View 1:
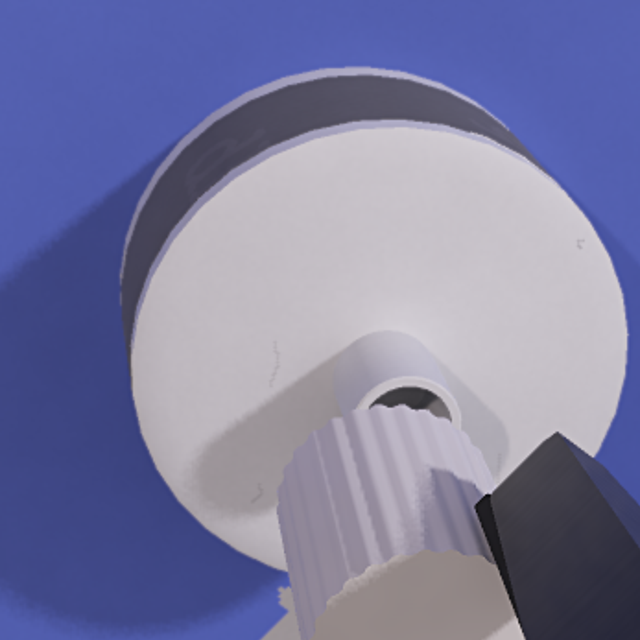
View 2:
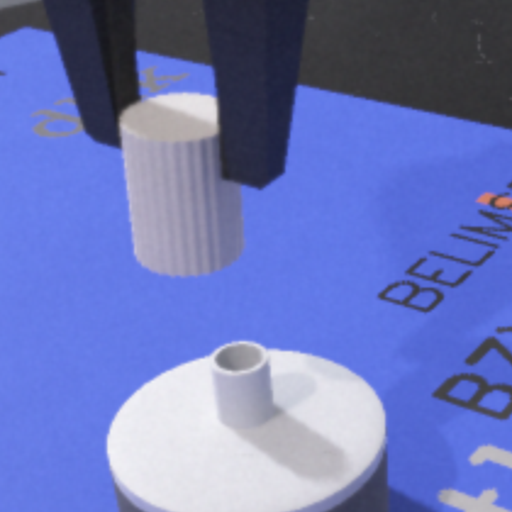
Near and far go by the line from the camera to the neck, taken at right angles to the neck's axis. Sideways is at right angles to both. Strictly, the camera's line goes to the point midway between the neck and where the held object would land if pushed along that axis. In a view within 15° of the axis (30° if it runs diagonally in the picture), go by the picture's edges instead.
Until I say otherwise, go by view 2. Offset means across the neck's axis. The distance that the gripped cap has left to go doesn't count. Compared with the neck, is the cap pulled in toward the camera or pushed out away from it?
Pulled in

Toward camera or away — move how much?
7.3 mm away from the camera.

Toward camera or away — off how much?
7.3 mm toward the camera.

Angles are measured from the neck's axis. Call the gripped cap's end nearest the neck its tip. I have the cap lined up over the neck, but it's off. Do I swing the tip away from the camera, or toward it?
Toward the camera.

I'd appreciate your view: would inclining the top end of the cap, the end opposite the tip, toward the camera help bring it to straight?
No

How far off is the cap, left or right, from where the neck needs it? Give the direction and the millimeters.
6.2 mm left

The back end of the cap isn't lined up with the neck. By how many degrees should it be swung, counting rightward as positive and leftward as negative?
-2°

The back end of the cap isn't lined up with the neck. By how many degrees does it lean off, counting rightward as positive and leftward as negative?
+2°

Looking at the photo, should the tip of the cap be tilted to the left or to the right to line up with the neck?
To the right.
